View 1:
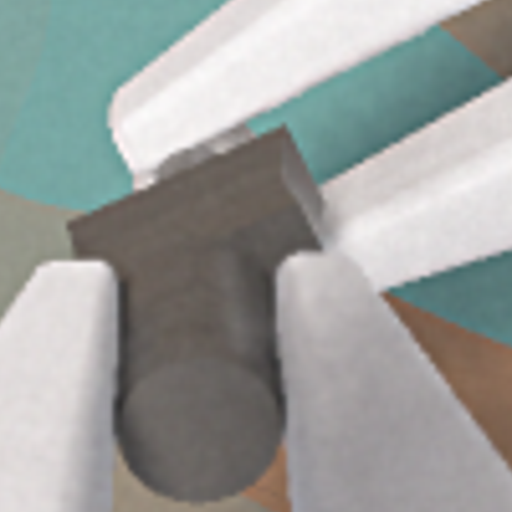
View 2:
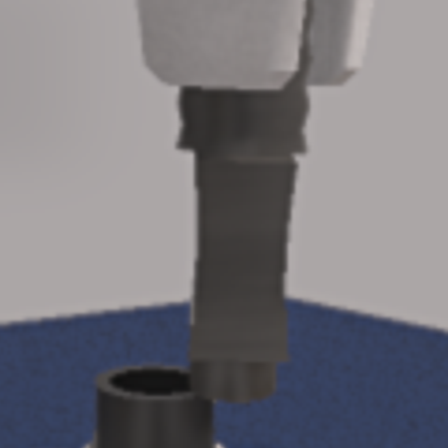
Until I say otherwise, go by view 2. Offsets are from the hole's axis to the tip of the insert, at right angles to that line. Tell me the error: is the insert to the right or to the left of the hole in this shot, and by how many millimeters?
To the right, 8.0 millimeters

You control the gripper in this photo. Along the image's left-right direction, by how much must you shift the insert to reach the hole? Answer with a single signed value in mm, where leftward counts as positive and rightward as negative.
+8.0 mm

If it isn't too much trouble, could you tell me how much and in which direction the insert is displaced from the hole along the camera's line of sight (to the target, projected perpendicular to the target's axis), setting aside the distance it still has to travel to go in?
2.7 mm toward the camera

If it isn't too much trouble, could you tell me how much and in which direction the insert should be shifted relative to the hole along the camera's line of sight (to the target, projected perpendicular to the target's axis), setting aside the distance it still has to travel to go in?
2.7 mm away from the camera

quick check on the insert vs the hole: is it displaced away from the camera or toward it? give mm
toward the camera, 2.7 mm
